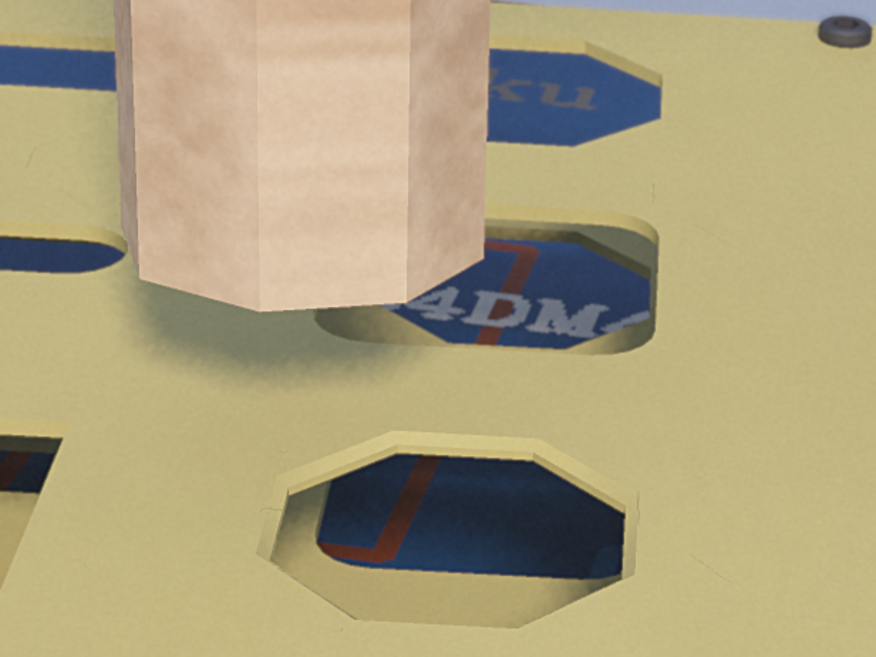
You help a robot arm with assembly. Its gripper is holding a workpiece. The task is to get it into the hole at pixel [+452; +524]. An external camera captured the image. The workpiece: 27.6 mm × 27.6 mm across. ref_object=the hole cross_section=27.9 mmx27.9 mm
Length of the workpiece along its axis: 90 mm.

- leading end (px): (301, 242)
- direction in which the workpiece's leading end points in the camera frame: [-0.06, 0.90, 0.44]
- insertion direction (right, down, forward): [-0.06, 0.86, 0.50]
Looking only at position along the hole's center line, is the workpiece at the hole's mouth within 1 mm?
no
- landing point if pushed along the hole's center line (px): (303, 438)
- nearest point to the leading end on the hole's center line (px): (455, 321)
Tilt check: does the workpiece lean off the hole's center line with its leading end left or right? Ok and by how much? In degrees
0 degrees
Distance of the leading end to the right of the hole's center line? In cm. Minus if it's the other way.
-1.2
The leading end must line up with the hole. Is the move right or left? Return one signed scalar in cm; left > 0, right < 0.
-1.2
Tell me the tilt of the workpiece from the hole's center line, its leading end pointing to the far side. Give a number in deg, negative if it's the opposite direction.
-4
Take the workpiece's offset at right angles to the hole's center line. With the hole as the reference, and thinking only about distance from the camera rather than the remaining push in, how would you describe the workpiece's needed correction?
Closer to the camera
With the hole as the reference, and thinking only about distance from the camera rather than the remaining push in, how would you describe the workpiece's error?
Further from the camera than the target
